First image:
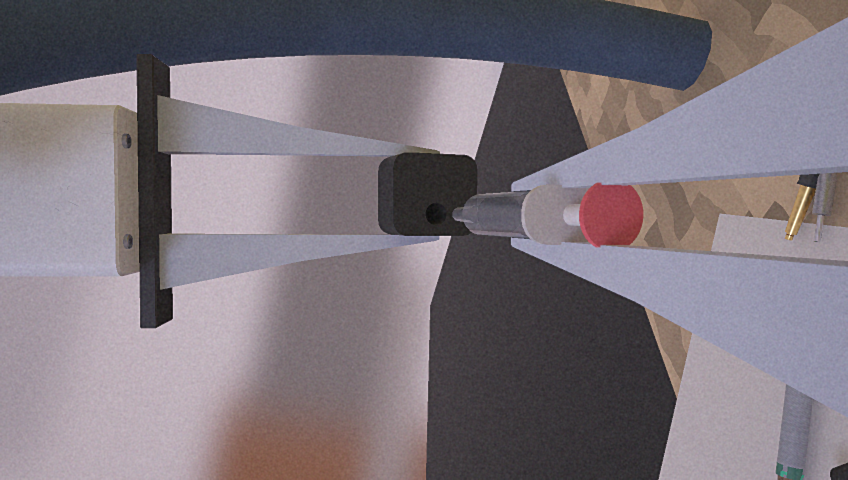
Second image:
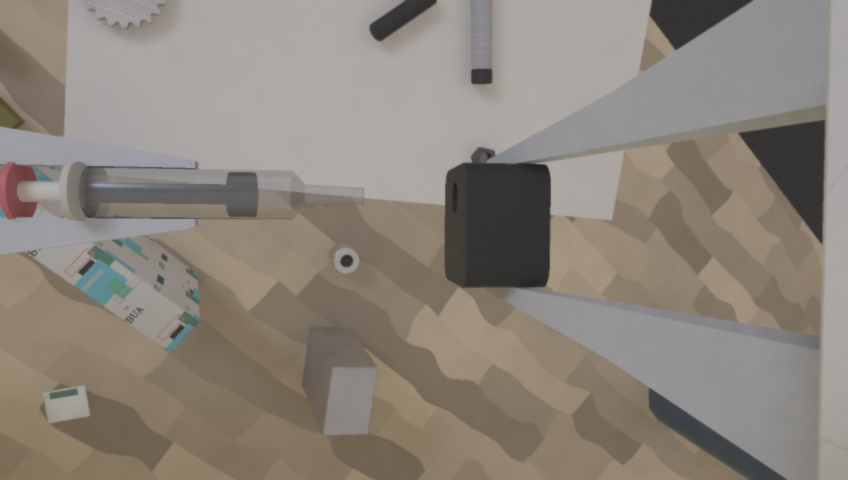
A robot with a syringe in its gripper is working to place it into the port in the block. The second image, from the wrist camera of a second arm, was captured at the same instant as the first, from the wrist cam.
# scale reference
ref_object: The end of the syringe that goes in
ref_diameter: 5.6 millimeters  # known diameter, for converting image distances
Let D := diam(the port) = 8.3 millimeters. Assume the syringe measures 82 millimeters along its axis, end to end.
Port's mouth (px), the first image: (436, 214)
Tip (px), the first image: (458, 214)
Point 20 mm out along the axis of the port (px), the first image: (457, 214)
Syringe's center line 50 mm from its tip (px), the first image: (535, 214)
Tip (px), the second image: (363, 196)
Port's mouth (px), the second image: (454, 197)
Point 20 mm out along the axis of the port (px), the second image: (377, 196)
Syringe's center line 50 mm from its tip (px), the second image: (156, 193)
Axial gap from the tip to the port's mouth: 23.5 mm
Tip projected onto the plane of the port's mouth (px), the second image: (455, 197)
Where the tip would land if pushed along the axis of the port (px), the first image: (433, 214)
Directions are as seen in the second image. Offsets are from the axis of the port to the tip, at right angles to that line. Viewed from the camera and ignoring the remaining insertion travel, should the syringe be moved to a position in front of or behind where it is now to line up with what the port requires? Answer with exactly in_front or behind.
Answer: behind
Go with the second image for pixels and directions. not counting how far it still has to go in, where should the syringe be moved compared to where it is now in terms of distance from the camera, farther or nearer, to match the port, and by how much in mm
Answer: farther, 1.0 mm
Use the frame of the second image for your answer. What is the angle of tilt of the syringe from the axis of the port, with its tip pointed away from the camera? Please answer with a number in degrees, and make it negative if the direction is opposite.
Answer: 0
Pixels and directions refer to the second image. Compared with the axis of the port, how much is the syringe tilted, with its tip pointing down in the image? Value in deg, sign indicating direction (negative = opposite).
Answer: 0
